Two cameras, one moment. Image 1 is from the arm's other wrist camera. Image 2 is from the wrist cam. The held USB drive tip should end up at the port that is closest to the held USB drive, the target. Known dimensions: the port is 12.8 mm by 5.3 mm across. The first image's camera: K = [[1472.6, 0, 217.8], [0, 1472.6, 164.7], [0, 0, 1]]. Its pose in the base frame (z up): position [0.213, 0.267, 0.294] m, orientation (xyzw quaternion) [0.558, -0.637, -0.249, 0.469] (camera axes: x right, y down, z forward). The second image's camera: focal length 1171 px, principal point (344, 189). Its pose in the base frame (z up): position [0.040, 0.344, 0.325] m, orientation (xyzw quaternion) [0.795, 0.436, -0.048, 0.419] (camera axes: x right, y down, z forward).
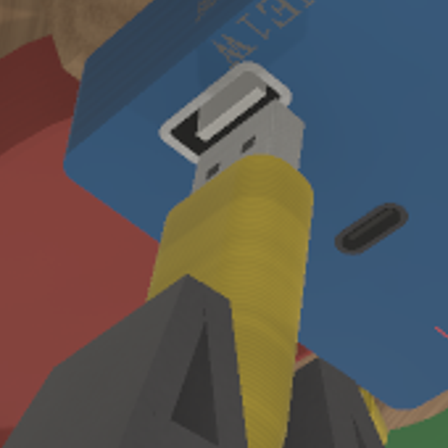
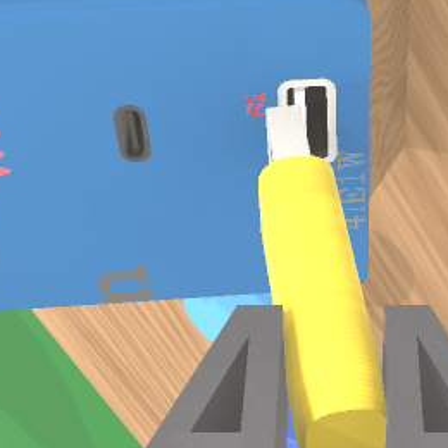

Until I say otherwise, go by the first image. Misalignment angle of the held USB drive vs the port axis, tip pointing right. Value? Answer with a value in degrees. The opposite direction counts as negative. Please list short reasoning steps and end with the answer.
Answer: Tip at (251, 139)
20 mm back along its center line: (229, 259)
If it were straight, that would be at (242, 269)
The difference has a component of 13.7 px left
At about 10.24 px/mm, that's 13.7 / 10.24 = 1.3 mm
Its rear end leans asin(1.3 / 20) = 4° that way, so its tip points right
Final answer: 4

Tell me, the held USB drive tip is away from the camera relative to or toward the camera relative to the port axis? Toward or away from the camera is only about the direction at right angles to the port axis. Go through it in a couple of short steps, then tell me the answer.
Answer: The first image: tip at (251, 139), port at (224, 114)
The second image: tip at (284, 140), port at (308, 123)
Let g be the gap along the axis, d the offset away from the first image's camera, and s the offset to the right in the first image
s ≈ 3.1 mm
In the first image it looks 2.4 mm out along the axis: 0.63 g + 0.78 d - 0.01 s = 2.4
In the second image it looks 1.9 mm out along the axis: 0.65 g - 0.59 d + 0.47 s = 1.9
Solving: g = 2.0 mm, d = 1.5 mm
Final answer: away

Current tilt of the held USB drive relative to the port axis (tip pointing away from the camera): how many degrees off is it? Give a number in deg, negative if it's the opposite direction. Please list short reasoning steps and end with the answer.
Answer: Tip at (251, 139)
20 mm back along its center line: (229, 259)
If it were straight, that would be at (242, 269)
The difference has a component of 8.1 px toward the camera
At about 7.3 px/mm, that's 8.1 / 7.3 = 1.1 mm
Its rear end leans asin(1.1 / 20) = 3° that way, so its tip points away from the camera
Final answer: 3
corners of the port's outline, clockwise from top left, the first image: (167, 132), (248, 68), (283, 96), (202, 158)
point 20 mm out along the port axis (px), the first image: (213, 241)
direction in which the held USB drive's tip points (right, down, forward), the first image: [0.12, -0.60, 0.79]
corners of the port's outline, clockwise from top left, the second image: (286, 87), (326, 85), (328, 157), (290, 160)
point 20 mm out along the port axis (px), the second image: (317, 230)
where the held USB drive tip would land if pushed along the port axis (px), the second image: (283, 130)
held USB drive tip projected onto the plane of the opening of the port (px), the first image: (252, 127)

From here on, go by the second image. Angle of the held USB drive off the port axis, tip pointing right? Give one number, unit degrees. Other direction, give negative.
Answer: -5

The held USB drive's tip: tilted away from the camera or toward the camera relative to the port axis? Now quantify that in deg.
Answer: 0 degrees
